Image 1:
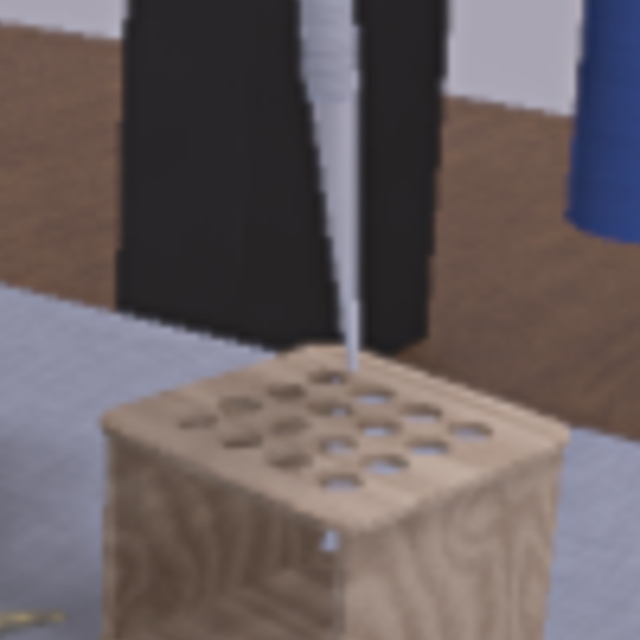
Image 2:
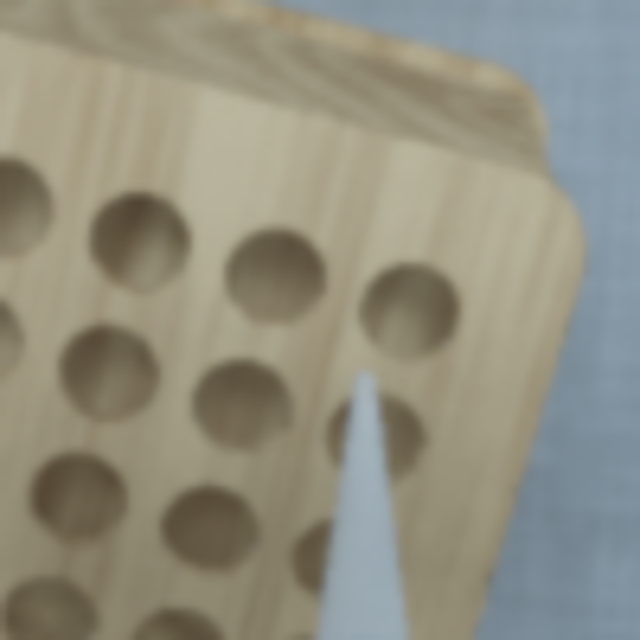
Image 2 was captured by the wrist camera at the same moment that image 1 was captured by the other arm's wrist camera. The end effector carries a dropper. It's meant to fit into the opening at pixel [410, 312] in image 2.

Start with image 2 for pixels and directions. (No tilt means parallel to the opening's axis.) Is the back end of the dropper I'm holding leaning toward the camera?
No.

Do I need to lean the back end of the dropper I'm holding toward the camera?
Yes.

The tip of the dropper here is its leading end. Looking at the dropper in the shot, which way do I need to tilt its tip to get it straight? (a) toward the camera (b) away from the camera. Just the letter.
b

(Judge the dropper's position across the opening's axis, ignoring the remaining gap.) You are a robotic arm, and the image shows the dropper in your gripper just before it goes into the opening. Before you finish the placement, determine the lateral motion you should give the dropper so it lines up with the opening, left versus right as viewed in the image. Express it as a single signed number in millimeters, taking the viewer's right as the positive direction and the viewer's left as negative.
+4.3 mm

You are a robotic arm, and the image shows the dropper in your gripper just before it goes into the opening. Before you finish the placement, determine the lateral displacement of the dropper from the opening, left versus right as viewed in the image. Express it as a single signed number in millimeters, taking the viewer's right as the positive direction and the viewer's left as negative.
-4.3 mm

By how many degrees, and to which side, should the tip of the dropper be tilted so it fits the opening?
2° to the left
